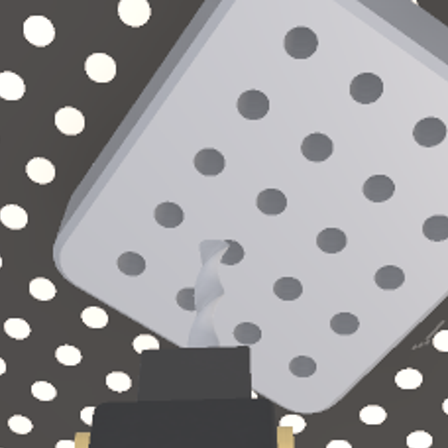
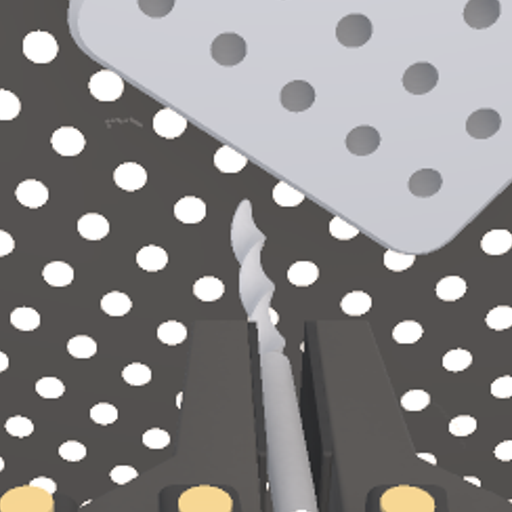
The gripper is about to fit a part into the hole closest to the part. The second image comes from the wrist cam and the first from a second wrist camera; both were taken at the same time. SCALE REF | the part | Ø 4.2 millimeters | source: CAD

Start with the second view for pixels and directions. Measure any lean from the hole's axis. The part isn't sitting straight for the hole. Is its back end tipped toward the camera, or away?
Toward
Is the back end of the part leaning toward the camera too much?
Yes
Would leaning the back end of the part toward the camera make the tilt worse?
Yes
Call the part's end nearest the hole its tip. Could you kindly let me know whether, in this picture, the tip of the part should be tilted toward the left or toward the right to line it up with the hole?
The tip should be tilted toward the right.
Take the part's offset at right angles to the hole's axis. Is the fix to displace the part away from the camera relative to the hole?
No
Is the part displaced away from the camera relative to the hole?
Yes
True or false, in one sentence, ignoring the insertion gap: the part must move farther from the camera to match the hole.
False, it must not move farther from the camera.
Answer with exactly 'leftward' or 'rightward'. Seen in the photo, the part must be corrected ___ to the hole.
leftward
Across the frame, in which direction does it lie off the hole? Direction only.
right
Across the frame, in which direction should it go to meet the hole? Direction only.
left
